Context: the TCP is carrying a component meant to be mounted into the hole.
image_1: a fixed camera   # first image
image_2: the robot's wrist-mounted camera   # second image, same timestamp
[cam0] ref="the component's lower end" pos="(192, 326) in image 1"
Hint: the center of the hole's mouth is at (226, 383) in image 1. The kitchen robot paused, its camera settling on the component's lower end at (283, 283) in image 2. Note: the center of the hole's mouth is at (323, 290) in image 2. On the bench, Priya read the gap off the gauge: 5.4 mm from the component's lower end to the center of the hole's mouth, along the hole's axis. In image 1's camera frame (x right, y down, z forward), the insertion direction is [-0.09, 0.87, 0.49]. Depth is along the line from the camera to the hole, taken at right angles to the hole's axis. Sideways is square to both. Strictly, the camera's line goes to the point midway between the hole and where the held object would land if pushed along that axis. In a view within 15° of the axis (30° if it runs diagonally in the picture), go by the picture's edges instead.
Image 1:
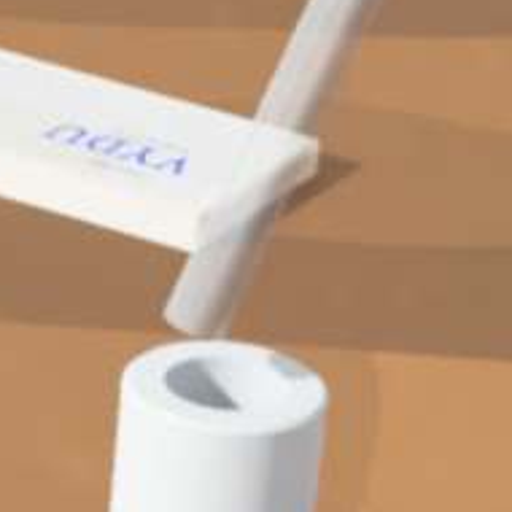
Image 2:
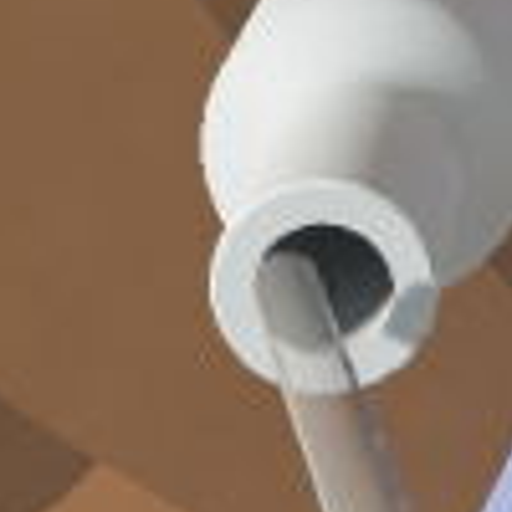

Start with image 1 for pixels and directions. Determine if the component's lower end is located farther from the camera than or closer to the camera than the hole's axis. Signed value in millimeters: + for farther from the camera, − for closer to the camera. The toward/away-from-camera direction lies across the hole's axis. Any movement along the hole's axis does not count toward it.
-1
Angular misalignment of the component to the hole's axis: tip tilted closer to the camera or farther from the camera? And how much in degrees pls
8 degrees closer
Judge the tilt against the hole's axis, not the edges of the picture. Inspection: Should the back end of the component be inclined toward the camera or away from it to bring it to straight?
The back end should be inclined 8° toward the camera.
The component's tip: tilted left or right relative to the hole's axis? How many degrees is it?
19 degrees left
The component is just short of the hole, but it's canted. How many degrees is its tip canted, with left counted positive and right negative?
+19°
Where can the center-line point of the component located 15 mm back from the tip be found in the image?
(265, 171)
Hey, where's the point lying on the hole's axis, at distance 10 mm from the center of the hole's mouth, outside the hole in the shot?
(237, 277)
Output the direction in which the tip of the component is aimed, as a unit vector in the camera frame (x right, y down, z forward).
[-0.41, 0.84, 0.35]
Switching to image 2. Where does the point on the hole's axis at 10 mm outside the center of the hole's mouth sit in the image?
(309, 334)
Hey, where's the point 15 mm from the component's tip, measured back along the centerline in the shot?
(321, 387)
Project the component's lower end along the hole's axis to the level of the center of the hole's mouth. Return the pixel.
(291, 260)
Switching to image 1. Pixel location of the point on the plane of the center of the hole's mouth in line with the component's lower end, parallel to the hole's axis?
(186, 382)
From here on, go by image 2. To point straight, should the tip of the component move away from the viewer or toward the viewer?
away
